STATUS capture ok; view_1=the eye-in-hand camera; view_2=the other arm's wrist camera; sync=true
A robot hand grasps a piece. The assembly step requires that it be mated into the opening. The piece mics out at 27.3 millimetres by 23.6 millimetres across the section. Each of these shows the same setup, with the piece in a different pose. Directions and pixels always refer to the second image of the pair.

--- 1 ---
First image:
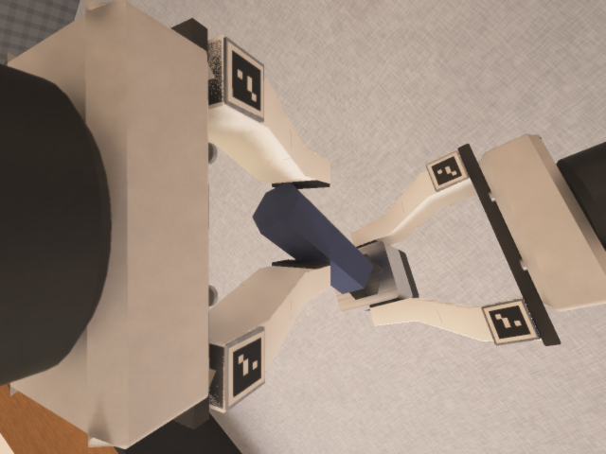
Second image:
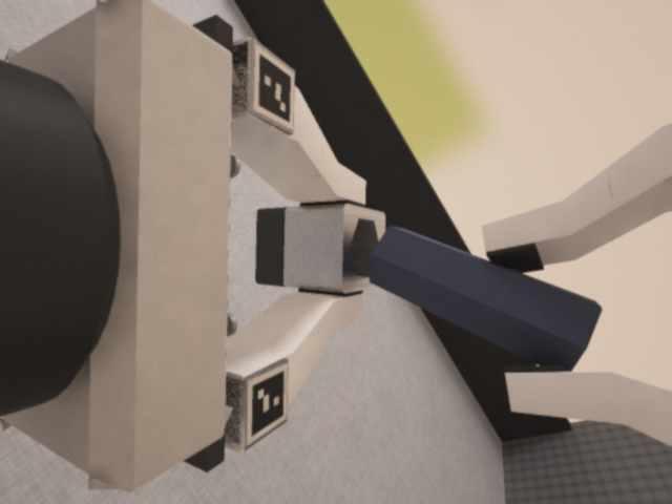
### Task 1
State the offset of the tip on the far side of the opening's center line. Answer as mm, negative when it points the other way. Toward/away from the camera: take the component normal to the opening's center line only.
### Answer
1.5
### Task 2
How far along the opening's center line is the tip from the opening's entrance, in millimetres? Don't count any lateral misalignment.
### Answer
7.8 mm

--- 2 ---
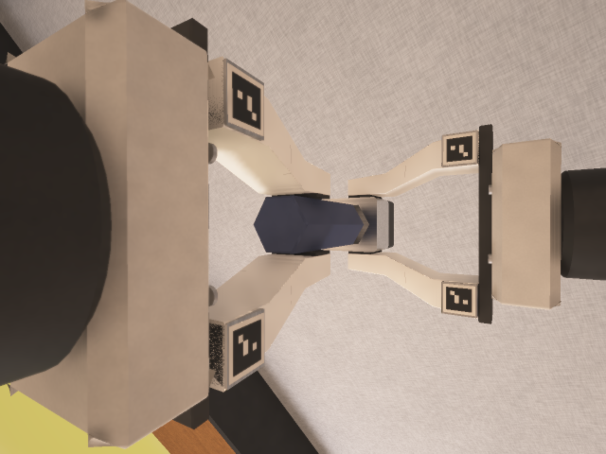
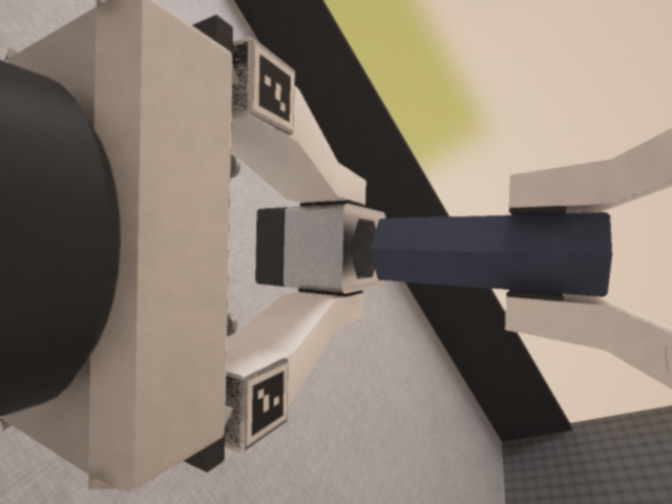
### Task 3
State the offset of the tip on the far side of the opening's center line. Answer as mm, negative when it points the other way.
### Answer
0.0
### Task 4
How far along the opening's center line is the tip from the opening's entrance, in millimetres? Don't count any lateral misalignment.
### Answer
8.3 mm

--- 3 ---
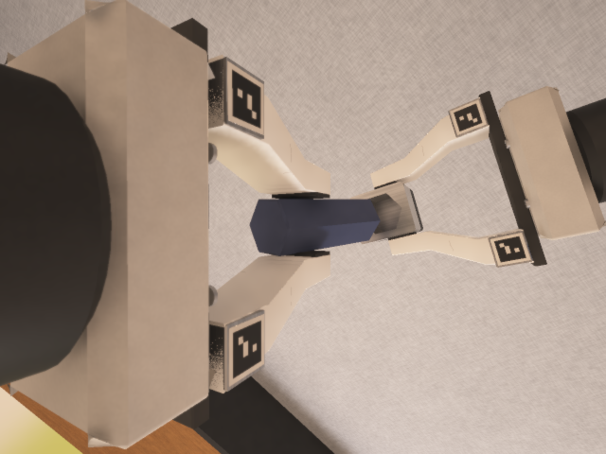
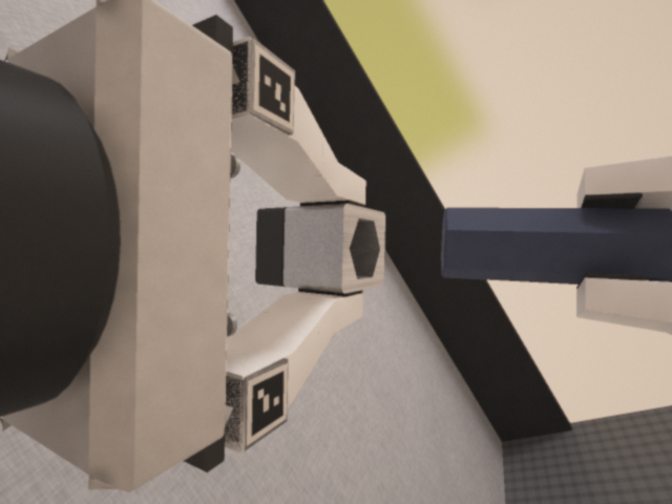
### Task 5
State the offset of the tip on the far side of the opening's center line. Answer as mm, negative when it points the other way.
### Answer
6.0
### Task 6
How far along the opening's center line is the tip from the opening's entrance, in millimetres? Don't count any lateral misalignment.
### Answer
29.8 mm

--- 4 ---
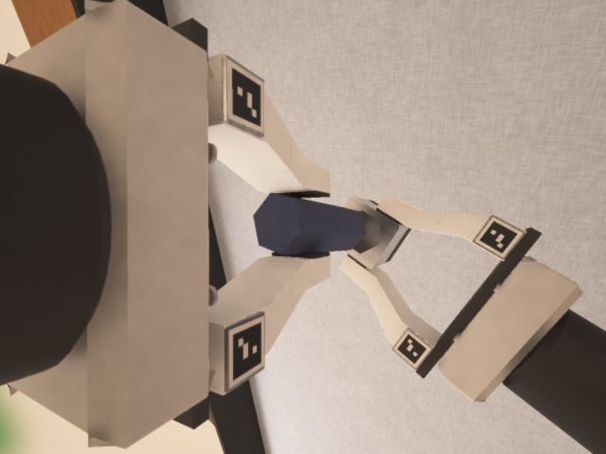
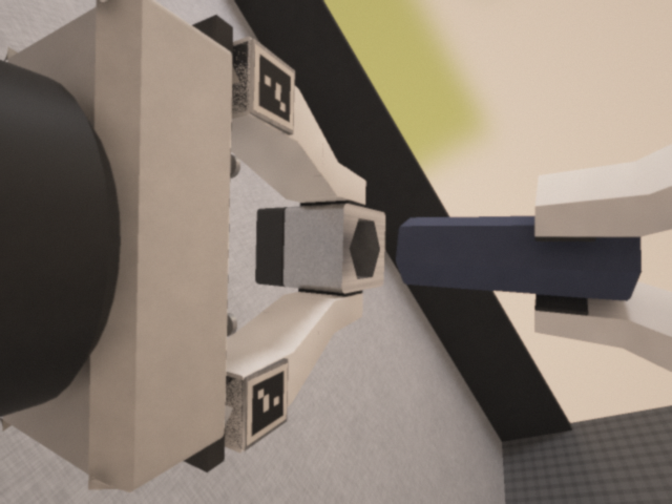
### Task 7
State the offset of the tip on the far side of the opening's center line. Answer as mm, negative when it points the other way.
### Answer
4.8
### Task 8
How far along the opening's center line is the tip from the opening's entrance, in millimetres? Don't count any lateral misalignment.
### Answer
15.3 mm

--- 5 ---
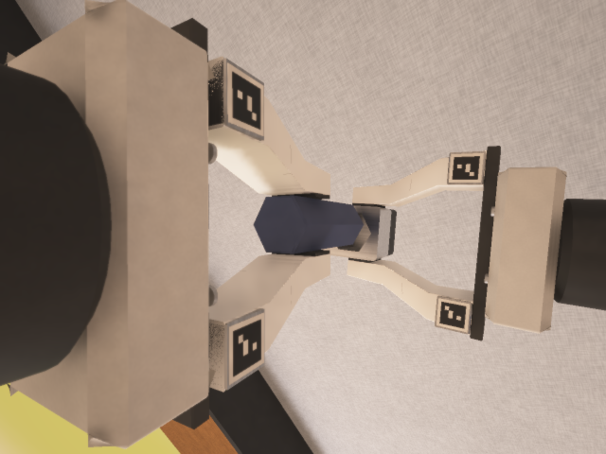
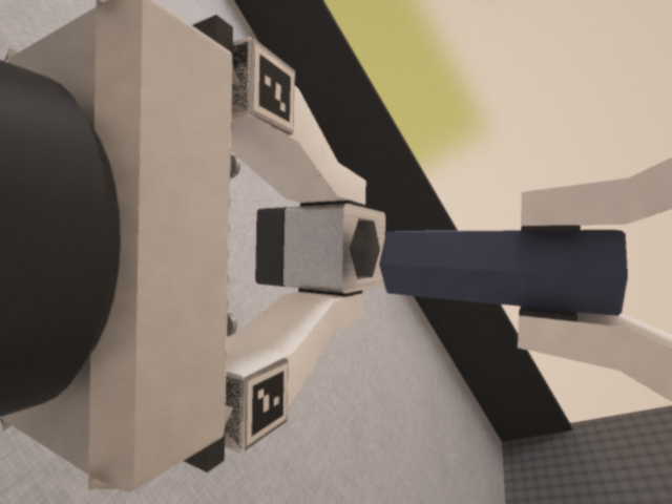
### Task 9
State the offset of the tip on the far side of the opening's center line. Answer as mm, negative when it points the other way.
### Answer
0.5
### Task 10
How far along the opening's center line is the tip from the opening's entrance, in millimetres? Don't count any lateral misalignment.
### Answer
11.6 mm

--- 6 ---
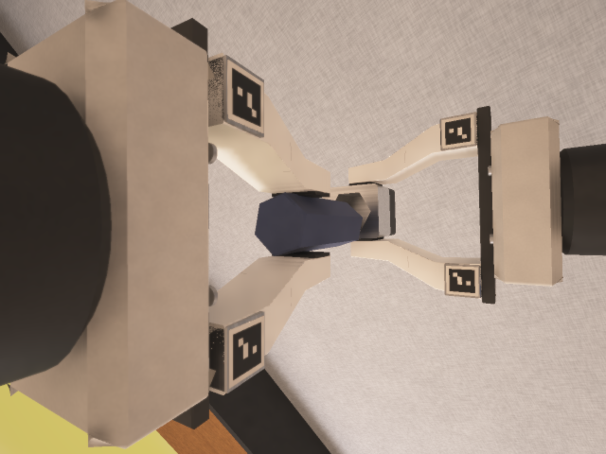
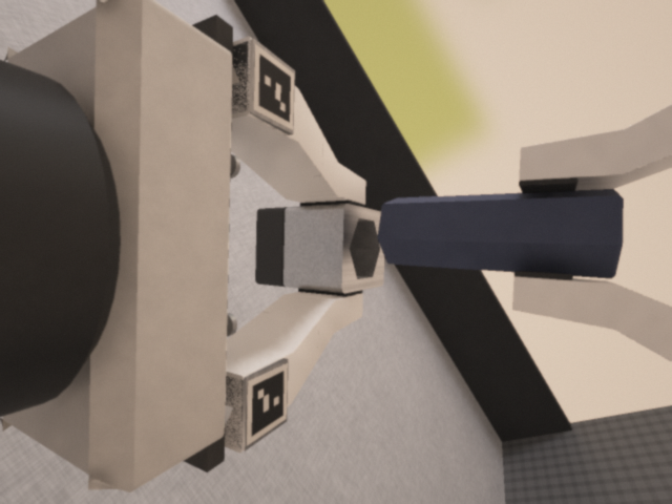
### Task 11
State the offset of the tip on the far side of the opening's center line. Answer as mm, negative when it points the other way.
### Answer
0.7
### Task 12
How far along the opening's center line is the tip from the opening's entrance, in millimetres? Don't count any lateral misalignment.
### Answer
10.5 mm
